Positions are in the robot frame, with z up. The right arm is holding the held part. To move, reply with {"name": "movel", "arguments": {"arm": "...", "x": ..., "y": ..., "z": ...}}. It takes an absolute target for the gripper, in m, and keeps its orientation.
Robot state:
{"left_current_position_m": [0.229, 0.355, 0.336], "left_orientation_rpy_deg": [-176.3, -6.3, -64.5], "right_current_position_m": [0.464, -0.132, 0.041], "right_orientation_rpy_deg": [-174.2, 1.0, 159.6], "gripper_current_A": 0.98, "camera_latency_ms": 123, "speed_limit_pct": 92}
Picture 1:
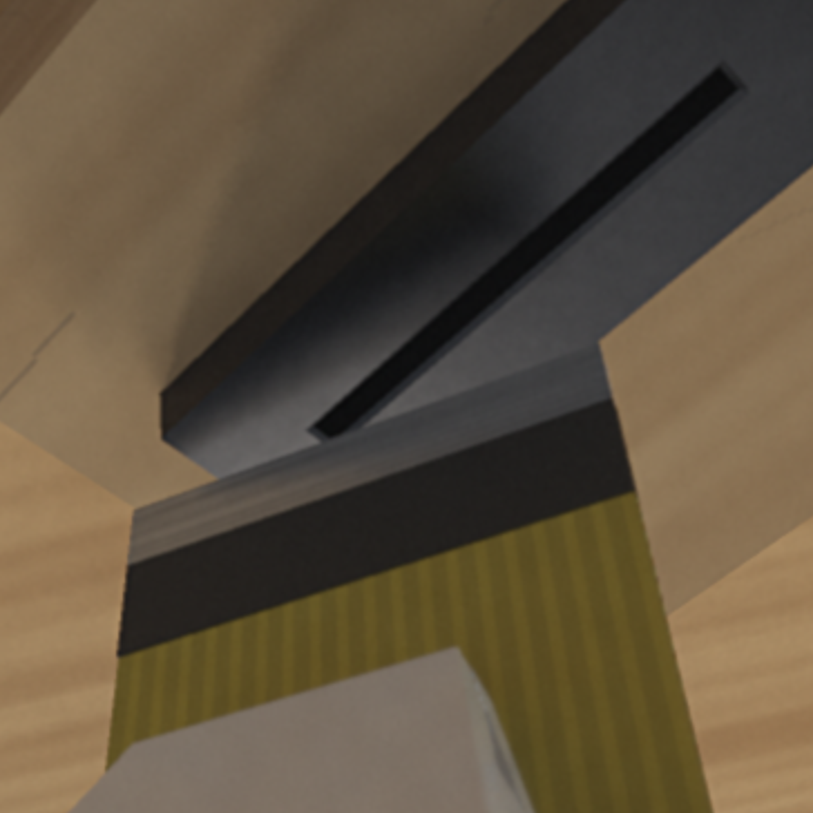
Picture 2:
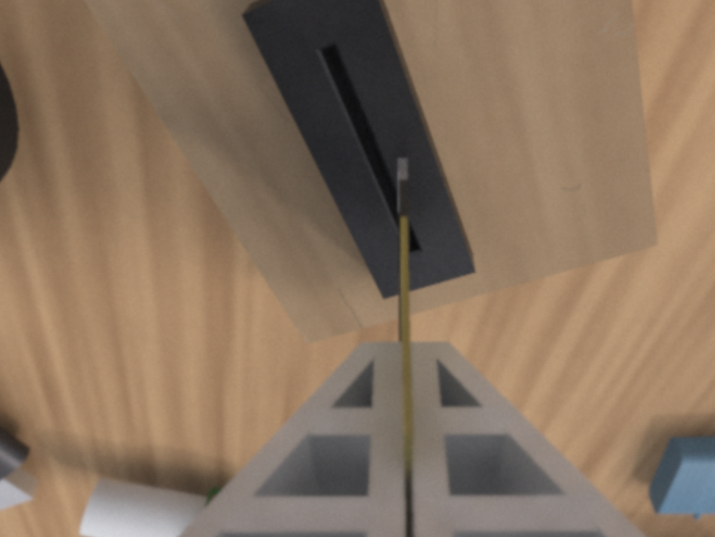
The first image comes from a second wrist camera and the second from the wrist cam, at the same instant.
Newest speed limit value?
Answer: 92%

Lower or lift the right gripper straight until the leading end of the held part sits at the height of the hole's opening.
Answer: {"name": "movel", "arguments": {"arm": "right", "x": 0.464, "y": -0.132, "z": 0.038}}

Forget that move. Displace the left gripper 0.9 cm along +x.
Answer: {"name": "movel", "arguments": {"arm": "left", "x": 0.238, "y": 0.355, "z": 0.336}}
